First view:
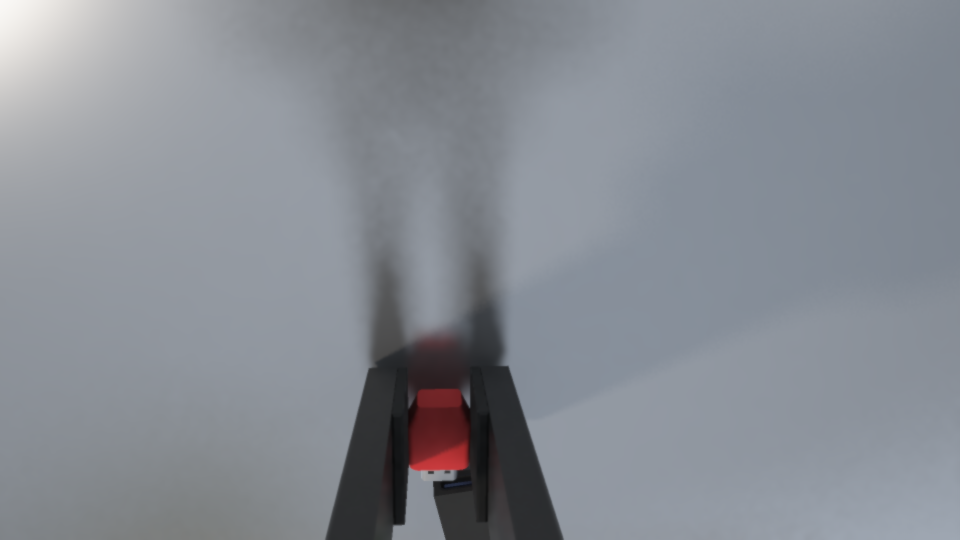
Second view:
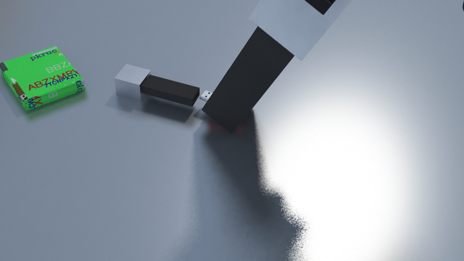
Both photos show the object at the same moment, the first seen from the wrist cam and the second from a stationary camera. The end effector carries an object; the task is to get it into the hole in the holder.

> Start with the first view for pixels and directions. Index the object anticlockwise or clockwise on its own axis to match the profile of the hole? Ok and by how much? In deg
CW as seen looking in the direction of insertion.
1.6° anticlockwise

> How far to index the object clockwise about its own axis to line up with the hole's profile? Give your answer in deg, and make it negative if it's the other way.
-1.6

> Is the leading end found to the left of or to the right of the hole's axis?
left

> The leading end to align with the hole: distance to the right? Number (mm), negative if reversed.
4
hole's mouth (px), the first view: (458, 481)
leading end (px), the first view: (439, 476)
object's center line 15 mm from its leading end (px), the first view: (439, 433)
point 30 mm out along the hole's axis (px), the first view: (437, 392)
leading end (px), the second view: (202, 94)
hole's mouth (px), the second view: (196, 97)
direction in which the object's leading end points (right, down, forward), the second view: [-0.88, -0.36, 0.31]
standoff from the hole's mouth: 3 mm
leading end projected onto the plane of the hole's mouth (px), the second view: (198, 93)
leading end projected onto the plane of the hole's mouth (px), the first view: (441, 484)
